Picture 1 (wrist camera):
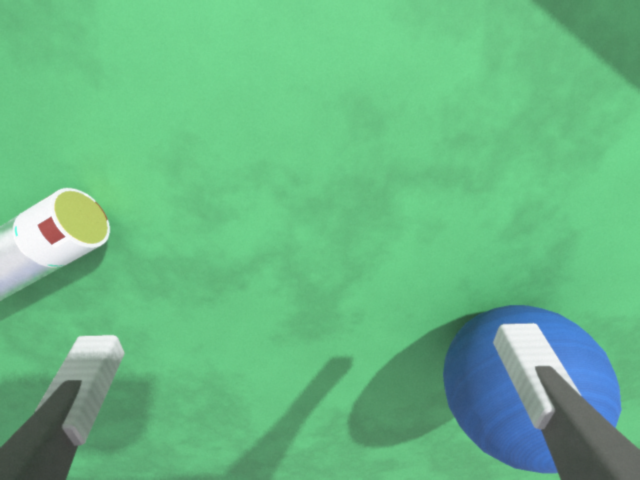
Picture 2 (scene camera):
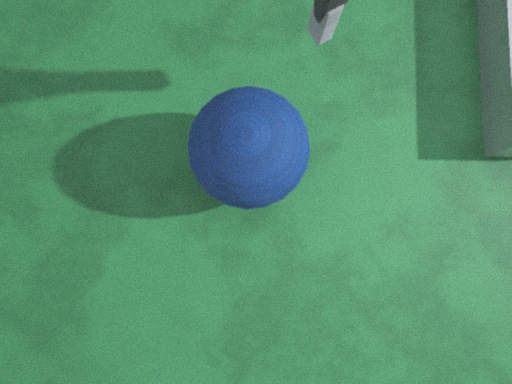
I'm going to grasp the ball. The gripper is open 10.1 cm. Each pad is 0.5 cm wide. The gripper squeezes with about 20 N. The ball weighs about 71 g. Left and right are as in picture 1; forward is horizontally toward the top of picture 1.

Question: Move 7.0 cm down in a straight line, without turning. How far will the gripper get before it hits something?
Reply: About 5.1 cm
